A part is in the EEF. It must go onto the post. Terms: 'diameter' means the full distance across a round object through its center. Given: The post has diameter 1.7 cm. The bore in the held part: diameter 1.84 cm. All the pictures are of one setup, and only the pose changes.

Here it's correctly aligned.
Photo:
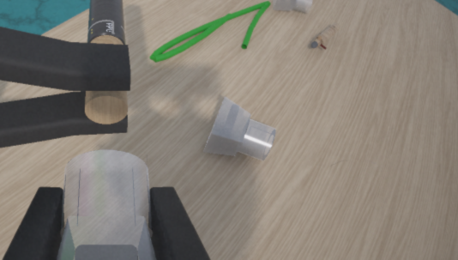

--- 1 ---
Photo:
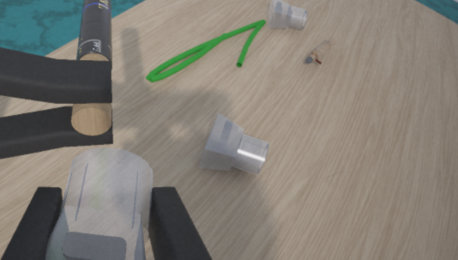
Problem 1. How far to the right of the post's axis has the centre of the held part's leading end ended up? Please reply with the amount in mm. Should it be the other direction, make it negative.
8.0
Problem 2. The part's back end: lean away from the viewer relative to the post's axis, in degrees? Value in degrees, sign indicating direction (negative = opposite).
0
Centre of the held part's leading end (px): (111, 172)
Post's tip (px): (91, 122)

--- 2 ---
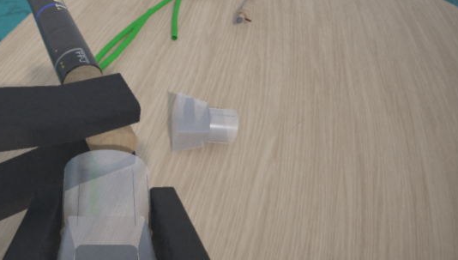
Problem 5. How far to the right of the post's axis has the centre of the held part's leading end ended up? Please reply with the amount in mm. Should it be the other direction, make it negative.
-6.5
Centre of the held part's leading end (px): (106, 172)
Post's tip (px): (116, 149)

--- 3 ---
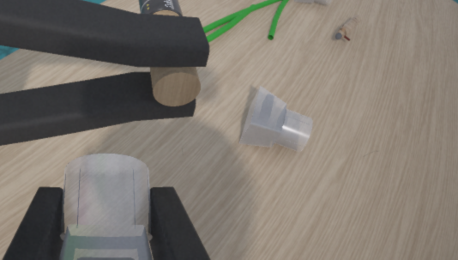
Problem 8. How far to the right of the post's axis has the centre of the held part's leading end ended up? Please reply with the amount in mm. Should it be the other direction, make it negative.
-26.6
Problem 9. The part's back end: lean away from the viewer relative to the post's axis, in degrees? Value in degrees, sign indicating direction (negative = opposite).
6
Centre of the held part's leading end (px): (106, 172)
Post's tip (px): (177, 90)

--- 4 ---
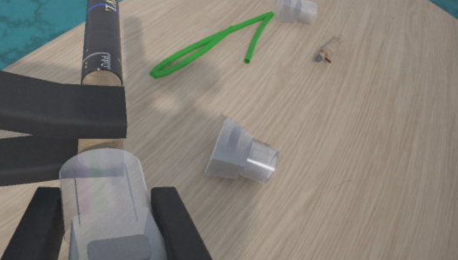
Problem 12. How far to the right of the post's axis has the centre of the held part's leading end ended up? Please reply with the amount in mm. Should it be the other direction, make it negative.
-0.1
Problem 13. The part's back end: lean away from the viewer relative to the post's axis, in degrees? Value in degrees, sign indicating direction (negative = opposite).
-3
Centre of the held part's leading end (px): (100, 172)
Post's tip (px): (100, 157)

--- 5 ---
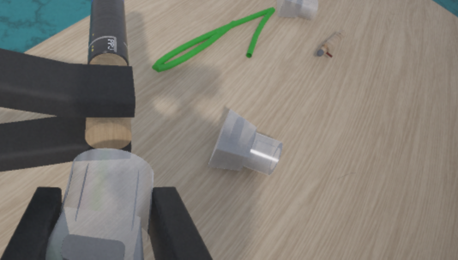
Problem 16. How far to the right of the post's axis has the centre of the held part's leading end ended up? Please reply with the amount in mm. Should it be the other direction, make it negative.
1.3
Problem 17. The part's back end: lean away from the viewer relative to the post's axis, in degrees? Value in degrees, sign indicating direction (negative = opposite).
-3
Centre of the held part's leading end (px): (112, 172)
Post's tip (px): (108, 137)

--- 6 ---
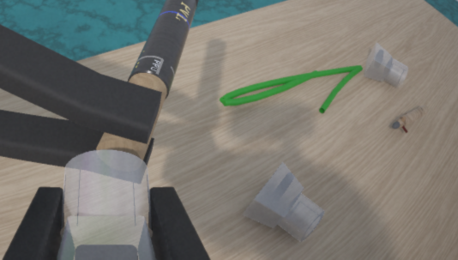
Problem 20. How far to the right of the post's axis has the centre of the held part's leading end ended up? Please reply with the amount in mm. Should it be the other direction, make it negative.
-1.8
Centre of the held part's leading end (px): (106, 172)
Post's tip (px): (118, 157)

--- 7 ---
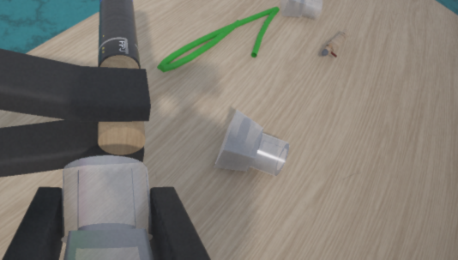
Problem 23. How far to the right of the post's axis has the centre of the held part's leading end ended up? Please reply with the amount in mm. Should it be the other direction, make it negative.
-6.0
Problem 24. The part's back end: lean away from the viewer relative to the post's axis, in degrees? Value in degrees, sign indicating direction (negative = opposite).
9
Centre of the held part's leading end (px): (105, 172)
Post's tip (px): (121, 141)
